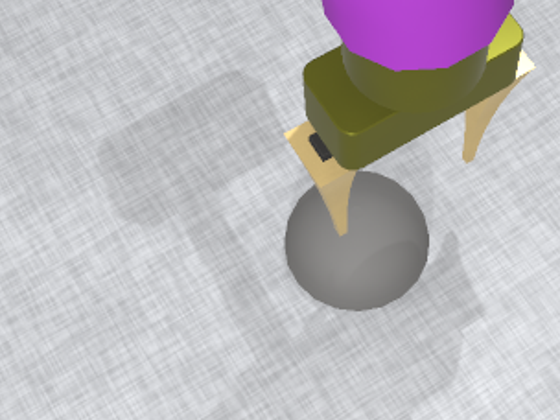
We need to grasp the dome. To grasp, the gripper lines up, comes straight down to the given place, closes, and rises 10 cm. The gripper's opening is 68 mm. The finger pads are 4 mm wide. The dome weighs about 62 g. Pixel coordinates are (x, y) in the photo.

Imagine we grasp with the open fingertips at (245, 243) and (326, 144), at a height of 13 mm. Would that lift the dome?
No
